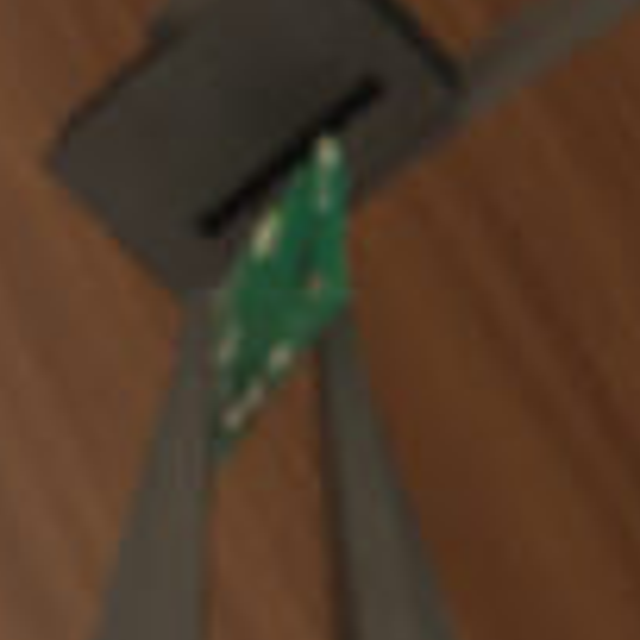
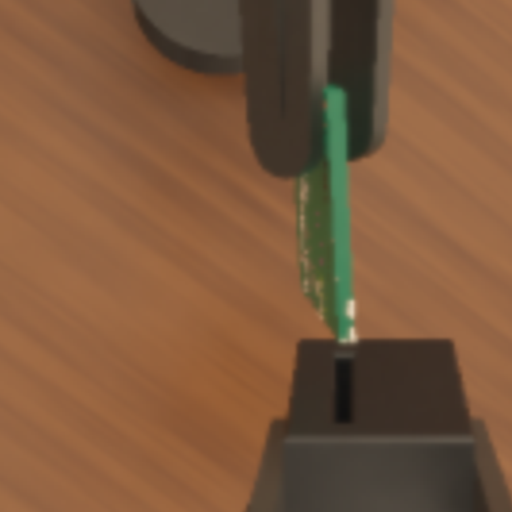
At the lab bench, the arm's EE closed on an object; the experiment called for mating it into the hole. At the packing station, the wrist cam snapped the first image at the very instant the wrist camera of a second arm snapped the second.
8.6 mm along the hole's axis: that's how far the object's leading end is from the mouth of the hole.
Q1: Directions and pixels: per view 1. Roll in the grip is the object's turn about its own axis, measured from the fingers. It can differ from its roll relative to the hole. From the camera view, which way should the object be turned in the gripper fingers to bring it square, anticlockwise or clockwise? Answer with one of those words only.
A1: anticlockwise
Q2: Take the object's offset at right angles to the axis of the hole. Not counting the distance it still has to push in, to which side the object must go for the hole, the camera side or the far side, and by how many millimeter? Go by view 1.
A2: To the camera side, 5.2 mm.
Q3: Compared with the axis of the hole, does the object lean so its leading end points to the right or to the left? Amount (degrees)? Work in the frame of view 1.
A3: 1.8° left
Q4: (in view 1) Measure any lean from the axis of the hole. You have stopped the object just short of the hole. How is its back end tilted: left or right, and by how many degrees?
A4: Right, 1.8°
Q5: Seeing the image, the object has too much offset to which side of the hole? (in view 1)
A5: The left
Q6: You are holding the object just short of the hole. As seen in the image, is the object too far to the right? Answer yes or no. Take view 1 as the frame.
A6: No
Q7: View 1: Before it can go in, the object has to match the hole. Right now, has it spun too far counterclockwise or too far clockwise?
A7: counterclockwise
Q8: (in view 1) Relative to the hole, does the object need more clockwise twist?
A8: Yes.
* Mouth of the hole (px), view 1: x=289, y=162
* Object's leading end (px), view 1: x=265, y=240
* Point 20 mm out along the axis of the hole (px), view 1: x=280, y=238
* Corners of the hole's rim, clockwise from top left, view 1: x=193, y=228, x=371, y=76, x=388, y=94, x=210, y=244
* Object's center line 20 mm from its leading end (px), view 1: x=259, y=334
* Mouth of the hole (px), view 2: x=343, y=385
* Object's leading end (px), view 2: x=326, y=314
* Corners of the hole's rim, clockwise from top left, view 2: x=335, y=354, x=352, y=354, x=351, y=422, x=332, y=422
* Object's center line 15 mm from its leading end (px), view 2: x=320, y=207
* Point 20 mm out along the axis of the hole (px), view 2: x=342, y=242
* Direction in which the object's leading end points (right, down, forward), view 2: [0.04, 0.90, 0.44]
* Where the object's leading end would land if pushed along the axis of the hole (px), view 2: x=326, y=372
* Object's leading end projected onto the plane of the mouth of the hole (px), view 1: x=270, y=207
